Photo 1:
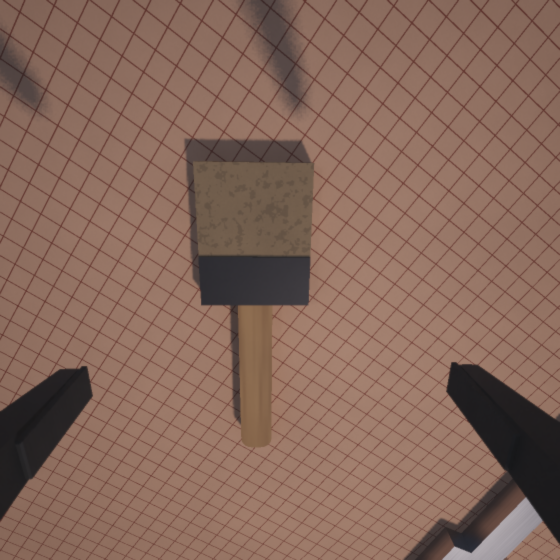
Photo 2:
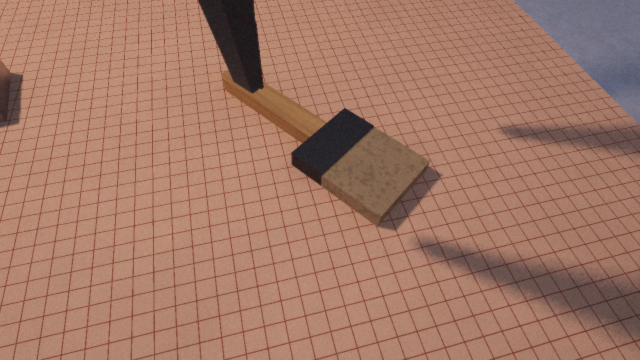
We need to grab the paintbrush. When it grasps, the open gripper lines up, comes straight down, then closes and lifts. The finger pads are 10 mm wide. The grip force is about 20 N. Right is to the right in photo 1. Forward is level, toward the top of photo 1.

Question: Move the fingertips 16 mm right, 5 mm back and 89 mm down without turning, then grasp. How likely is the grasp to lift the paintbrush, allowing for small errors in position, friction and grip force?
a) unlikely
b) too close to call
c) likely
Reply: b

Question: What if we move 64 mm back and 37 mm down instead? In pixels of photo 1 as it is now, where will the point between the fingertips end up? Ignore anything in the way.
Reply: [272, 454]

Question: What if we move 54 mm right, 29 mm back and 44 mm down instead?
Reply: [396, 376]

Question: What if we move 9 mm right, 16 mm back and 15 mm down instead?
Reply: [297, 391]

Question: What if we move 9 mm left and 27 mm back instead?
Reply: [242, 452]
